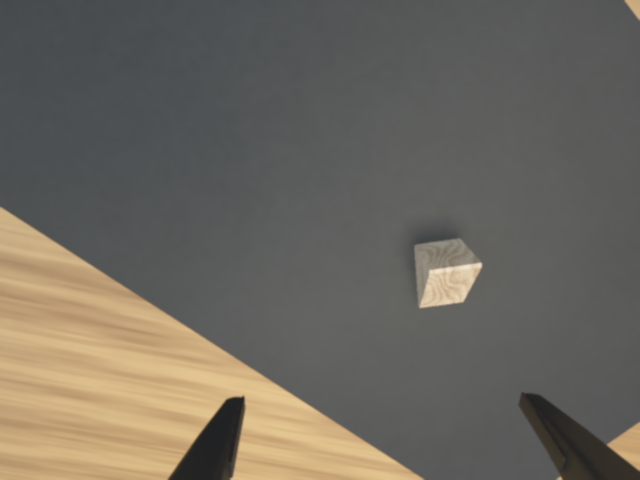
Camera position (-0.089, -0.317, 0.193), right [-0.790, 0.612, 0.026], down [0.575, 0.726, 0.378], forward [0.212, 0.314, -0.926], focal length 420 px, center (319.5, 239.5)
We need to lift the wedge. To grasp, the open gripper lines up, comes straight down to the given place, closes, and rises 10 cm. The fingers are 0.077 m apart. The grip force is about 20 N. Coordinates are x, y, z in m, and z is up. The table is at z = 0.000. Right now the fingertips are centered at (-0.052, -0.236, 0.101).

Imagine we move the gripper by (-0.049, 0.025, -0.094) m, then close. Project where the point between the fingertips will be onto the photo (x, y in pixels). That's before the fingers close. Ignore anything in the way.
(464, 239)

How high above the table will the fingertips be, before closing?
0.007 m

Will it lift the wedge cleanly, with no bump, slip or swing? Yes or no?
No
